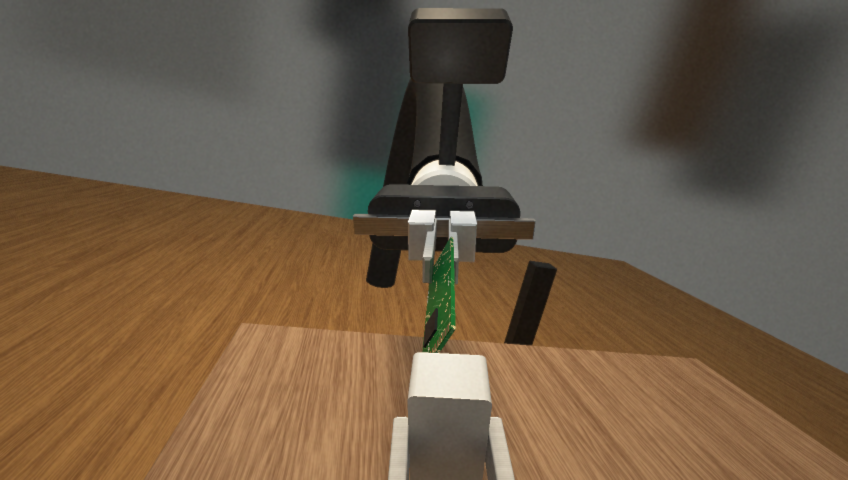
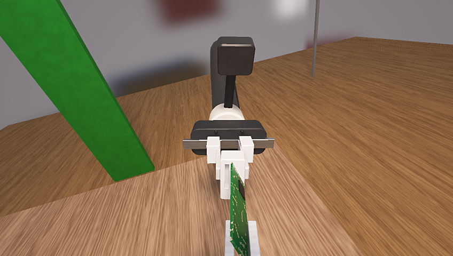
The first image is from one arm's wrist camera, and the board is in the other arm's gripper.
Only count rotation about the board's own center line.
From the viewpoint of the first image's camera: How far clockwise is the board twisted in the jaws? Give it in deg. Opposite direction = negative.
25
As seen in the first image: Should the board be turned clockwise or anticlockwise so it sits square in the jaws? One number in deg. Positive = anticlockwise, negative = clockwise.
25
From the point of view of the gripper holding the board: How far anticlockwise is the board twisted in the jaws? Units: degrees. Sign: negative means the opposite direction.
25
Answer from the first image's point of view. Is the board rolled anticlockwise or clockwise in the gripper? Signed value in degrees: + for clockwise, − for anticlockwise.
25
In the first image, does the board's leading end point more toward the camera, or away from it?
toward
